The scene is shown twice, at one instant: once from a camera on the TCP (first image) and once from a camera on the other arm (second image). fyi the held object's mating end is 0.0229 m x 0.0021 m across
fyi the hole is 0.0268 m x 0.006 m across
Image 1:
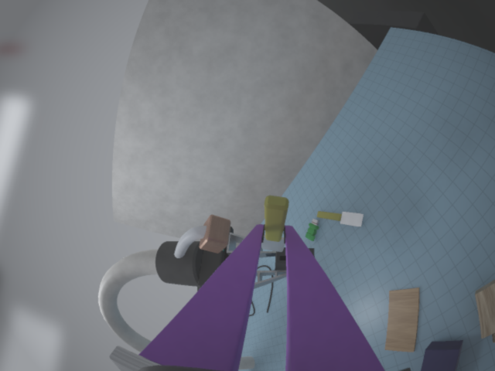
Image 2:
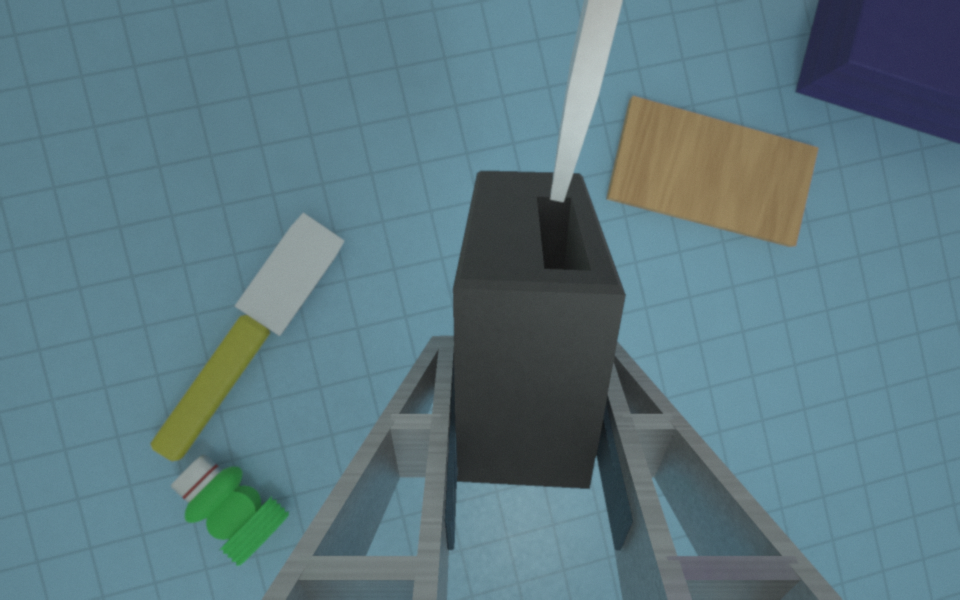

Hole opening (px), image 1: [291, 258]
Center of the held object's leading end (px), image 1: [272, 250]
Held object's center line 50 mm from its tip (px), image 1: [273, 237]
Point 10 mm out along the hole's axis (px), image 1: [292, 255]
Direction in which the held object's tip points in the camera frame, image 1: [0.09, 0.52, 0.85]
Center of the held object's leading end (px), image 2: [560, 164]
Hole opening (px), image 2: [559, 228]
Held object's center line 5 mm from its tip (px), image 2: [572, 110]
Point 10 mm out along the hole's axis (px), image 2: [566, 161]
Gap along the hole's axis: 16.3 mm
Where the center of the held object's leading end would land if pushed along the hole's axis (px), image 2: [546, 308]
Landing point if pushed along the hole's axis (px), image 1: [271, 255]

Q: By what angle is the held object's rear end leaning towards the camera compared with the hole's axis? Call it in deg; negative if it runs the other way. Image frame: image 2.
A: -1

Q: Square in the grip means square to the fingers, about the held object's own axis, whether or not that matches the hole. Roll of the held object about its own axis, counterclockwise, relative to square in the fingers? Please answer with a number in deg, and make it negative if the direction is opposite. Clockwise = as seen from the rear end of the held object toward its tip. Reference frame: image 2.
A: -6

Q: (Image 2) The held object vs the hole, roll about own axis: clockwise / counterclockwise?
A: Clockwise

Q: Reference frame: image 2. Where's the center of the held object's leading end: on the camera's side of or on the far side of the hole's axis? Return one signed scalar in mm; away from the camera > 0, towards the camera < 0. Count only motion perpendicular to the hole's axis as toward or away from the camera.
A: -23.0

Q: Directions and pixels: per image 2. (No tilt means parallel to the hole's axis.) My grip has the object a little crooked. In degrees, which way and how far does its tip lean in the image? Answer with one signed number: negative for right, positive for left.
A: 8°

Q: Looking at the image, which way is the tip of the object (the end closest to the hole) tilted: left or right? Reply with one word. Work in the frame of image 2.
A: left

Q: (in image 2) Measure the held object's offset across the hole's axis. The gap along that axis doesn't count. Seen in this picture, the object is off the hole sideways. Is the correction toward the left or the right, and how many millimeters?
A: Toward the right, 0.7 mm

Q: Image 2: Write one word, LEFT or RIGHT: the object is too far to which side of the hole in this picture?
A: LEFT
